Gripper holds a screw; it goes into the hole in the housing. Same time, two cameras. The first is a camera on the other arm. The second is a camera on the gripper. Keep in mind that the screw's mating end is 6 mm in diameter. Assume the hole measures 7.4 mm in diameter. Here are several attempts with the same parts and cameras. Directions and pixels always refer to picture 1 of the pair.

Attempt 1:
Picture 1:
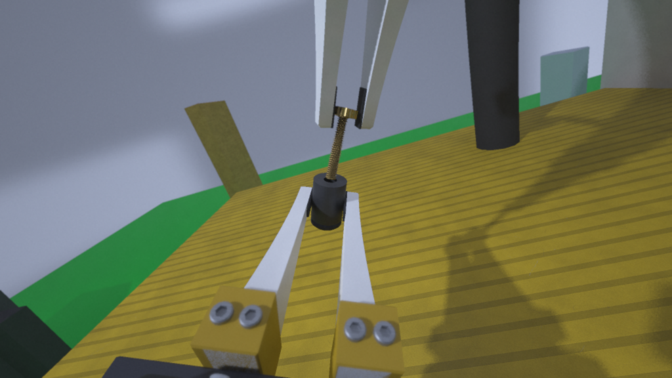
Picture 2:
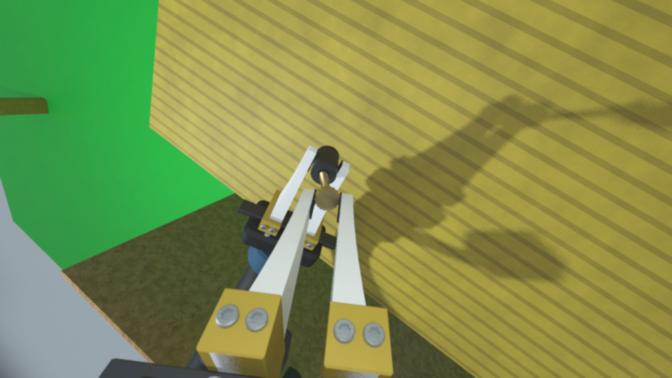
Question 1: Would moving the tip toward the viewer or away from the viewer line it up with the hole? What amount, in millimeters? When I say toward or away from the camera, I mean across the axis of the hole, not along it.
Away, 0.1 mm

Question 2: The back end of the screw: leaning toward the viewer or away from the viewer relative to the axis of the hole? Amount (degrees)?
Away, 13°

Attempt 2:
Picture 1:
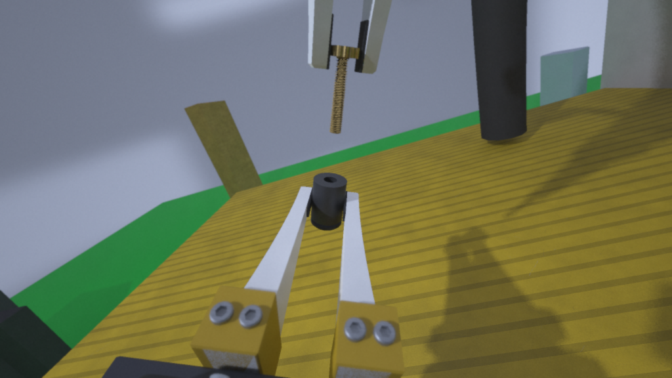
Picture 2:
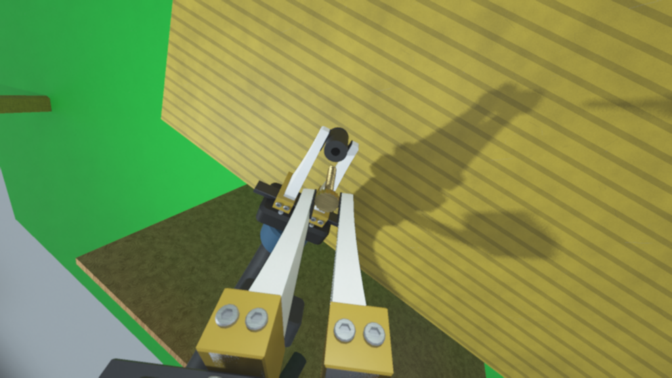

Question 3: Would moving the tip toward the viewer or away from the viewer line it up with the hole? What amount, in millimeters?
0.0 mm

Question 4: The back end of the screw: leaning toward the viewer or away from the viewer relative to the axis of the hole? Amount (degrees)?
0°

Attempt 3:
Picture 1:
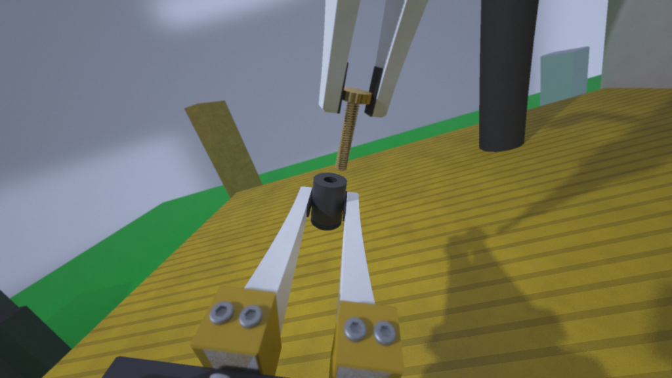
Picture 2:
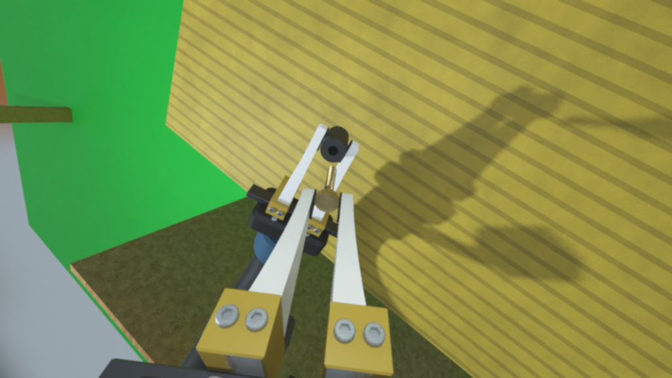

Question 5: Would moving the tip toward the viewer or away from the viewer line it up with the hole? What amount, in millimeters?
Away, 7.8 mm

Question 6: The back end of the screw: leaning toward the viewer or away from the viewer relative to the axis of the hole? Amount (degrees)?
Toward, 2°

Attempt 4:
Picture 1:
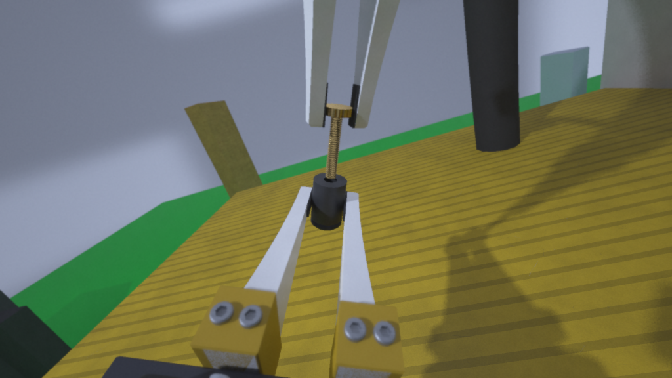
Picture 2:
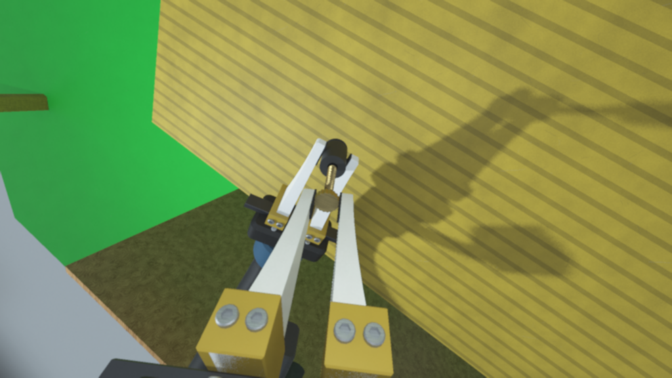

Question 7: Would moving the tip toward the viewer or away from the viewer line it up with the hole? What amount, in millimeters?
0.0 mm

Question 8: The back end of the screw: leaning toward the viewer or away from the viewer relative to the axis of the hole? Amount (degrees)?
0°

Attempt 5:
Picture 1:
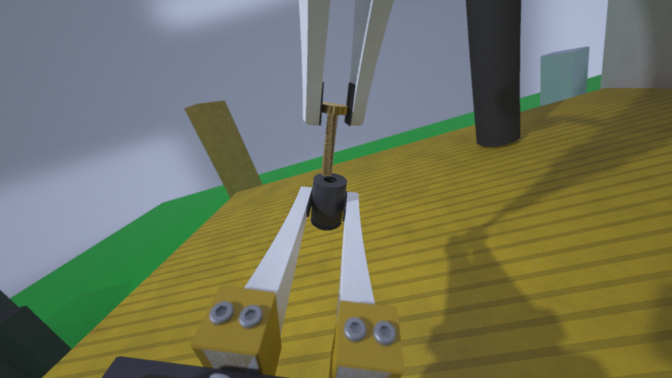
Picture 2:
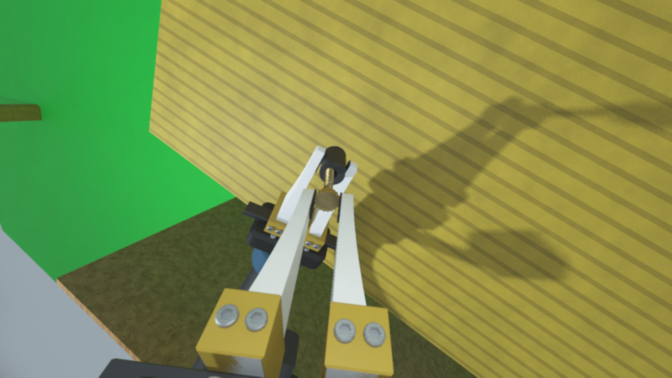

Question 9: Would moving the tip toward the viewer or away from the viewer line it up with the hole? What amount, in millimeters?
Toward, 2.1 mm

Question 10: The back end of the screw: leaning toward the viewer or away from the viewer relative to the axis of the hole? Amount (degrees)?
Away, 4°
